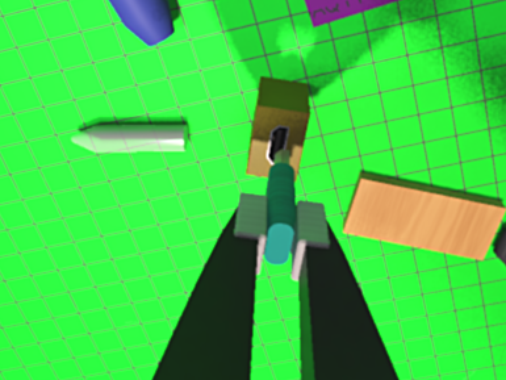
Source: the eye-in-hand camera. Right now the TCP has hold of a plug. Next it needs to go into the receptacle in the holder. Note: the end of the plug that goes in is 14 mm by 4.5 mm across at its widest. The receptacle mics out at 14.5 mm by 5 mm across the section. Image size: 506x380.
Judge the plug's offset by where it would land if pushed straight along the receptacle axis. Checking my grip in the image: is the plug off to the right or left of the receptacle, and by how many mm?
Right, 0.9 mm

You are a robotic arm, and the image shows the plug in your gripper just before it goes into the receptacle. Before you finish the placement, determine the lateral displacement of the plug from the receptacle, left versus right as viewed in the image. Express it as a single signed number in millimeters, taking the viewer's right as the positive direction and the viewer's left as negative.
+0.9 mm

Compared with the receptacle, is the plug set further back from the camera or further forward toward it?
Further back
